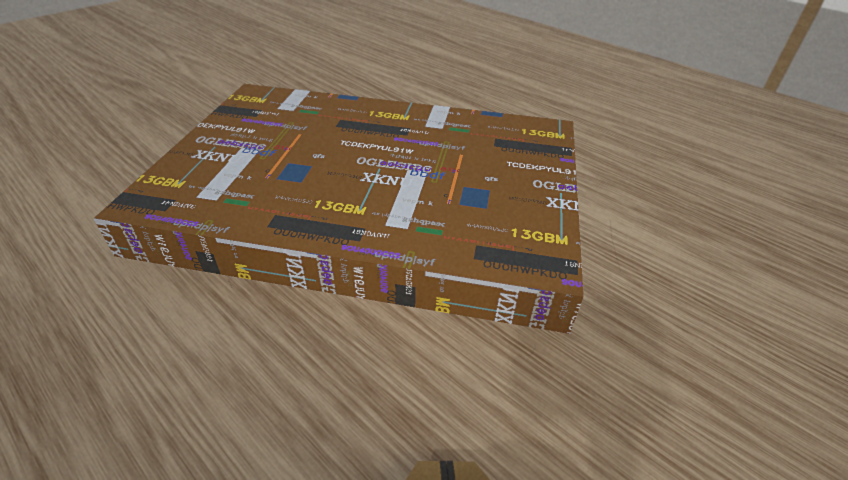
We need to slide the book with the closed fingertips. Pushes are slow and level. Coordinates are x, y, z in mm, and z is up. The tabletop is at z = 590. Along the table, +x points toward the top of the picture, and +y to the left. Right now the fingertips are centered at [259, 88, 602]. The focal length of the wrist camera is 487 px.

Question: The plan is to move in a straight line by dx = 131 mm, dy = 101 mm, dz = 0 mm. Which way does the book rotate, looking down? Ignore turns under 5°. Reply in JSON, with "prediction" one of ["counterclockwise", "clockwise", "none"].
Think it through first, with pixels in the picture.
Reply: The push goes from [445, 472] to [234, 202].
In the picture, it goes mostly up.
The center of mass is at [370, 180].
The push's line passes left of the center of mass.
Pushing up, left of the center of mass, turns it clockwise.
Answer: {"prediction": "clockwise"}
